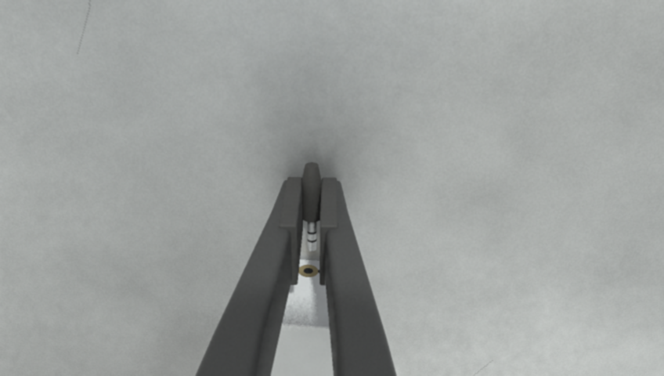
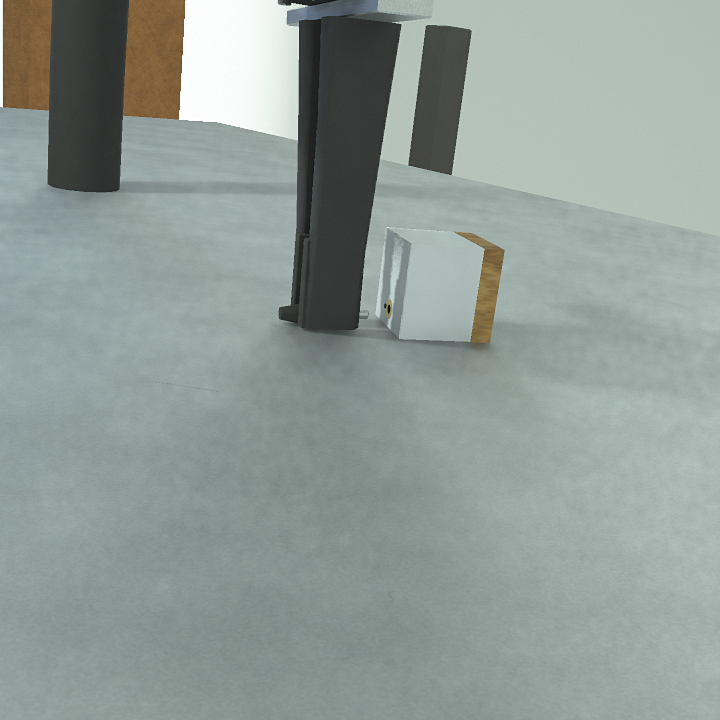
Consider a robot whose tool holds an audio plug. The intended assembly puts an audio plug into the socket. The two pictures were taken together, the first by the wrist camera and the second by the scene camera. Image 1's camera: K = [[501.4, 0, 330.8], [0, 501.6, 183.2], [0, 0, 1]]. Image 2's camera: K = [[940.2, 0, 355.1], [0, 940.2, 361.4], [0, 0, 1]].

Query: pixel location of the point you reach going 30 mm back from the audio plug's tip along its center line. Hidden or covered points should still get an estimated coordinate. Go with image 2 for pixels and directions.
(292, 313)
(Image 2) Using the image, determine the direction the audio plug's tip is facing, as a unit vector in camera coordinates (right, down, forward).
[0.95, 0.00, 0.31]
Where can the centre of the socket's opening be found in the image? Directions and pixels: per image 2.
(389, 309)
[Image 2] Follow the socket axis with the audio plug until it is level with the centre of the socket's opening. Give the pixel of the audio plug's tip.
(387, 315)
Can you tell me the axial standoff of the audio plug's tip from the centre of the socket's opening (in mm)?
8.0 mm
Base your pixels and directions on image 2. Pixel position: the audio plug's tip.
(367, 314)
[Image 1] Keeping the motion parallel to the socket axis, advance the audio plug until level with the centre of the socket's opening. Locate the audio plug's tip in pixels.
(310, 266)
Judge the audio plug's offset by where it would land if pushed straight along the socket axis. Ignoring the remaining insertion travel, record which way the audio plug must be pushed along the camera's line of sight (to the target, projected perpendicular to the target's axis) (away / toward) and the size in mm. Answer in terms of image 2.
Toward, 1.5 mm
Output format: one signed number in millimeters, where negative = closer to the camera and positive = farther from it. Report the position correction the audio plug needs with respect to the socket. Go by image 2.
-1.5
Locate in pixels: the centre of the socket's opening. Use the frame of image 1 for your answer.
(308, 270)
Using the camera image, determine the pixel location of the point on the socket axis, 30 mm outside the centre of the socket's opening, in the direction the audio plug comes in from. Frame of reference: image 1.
(312, 202)
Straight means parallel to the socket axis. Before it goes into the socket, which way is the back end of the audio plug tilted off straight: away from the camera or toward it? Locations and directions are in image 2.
The back end is tilted 3° toward the camera.
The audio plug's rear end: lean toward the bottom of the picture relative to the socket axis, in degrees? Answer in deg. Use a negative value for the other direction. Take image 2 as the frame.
2
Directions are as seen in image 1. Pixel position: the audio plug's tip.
(312, 249)
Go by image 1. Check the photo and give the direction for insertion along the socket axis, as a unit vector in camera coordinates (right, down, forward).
[-0.07, 0.88, 0.47]
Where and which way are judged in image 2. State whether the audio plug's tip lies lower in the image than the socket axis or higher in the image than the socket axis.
Lower
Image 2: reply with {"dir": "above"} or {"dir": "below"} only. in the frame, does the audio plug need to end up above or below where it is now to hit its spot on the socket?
{"dir": "above"}
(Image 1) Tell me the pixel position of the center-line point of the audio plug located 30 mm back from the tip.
(311, 177)
